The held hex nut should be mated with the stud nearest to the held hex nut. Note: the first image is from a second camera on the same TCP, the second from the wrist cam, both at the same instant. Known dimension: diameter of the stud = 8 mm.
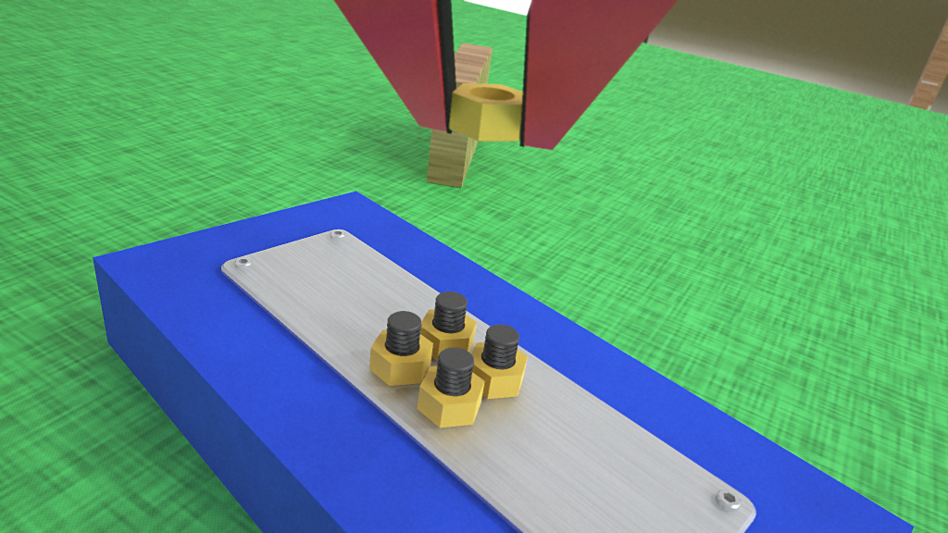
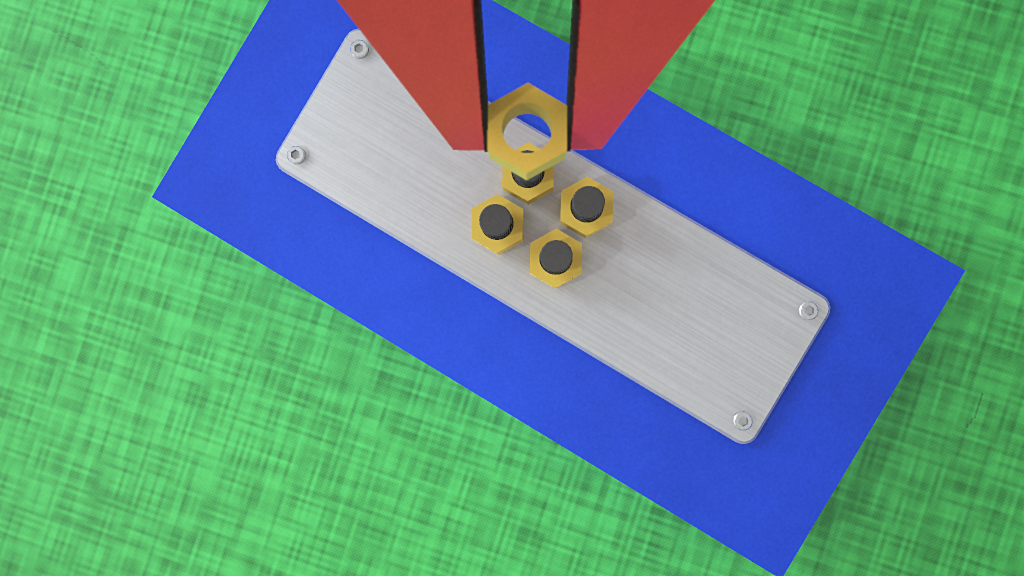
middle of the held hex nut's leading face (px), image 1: (487, 130)
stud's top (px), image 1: (456, 357)
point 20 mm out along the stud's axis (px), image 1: (468, 278)
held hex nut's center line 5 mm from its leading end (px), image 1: (491, 103)
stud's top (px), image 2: (527, 165)
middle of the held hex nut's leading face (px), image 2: (527, 137)
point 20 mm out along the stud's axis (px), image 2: (524, 147)
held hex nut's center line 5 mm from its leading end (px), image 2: (527, 130)
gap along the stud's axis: 49.1 mm
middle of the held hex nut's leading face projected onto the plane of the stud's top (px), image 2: (532, 186)
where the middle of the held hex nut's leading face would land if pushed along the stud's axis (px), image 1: (456, 343)
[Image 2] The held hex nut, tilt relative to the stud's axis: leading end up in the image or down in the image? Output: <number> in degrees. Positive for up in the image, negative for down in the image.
0
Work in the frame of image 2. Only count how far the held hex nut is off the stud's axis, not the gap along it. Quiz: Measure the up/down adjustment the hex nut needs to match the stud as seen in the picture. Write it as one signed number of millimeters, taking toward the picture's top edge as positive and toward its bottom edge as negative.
+4.9 mm
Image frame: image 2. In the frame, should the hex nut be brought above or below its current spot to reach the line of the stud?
Above
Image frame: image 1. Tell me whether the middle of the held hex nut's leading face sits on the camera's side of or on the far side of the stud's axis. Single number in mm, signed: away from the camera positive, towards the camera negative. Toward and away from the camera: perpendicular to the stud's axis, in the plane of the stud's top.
5.1
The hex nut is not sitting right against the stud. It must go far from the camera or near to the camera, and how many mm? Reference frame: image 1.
Near to the camera, by 5.1 mm.
